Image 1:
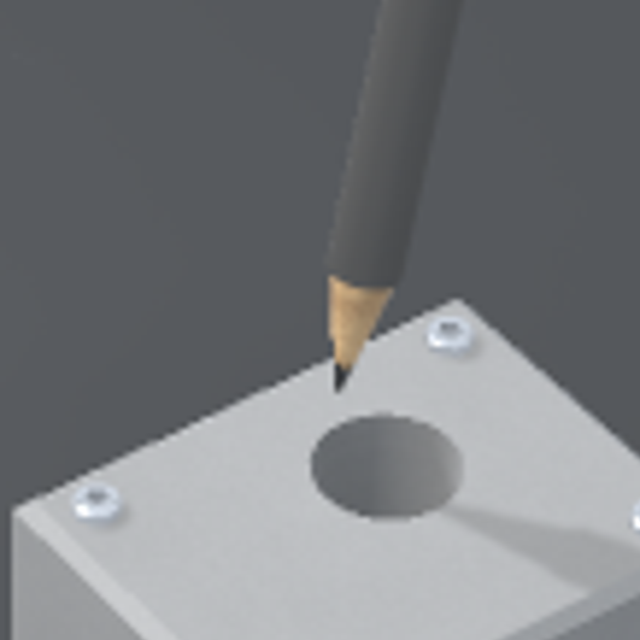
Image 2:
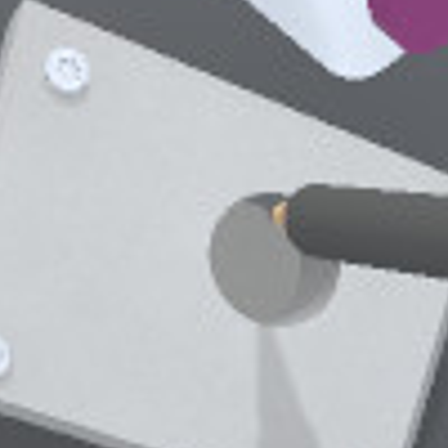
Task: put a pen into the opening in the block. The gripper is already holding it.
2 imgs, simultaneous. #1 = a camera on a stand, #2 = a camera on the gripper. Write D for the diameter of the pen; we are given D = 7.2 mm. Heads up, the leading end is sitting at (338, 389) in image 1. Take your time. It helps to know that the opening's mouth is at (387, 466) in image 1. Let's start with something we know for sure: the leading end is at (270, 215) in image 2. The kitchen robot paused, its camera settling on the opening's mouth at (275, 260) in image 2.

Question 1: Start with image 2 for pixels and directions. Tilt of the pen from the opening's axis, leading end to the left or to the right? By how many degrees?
left, 8 degrees
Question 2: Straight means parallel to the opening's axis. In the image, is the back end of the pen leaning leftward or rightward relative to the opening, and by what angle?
Rightward, 8°
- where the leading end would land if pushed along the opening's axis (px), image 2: (255, 217)
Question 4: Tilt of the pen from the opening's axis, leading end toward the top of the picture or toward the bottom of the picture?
up
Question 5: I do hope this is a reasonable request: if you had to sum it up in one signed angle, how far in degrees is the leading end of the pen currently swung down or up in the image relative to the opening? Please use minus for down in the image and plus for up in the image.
+4°
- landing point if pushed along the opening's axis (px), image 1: (335, 459)
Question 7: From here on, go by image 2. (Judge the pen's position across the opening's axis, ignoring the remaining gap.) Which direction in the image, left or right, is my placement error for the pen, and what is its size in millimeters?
Left, 1.9 mm
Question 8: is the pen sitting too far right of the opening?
no
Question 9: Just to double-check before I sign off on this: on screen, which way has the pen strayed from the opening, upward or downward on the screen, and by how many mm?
Upward, 4.5 mm
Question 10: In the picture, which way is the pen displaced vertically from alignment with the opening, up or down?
Up
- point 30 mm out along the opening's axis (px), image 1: (400, 218)
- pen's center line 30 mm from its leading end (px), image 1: (396, 124)
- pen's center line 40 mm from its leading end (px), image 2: (422, 234)
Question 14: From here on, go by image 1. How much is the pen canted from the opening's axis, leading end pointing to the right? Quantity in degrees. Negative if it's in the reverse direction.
-8
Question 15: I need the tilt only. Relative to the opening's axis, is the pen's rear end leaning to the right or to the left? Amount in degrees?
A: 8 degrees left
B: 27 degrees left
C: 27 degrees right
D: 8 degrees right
D
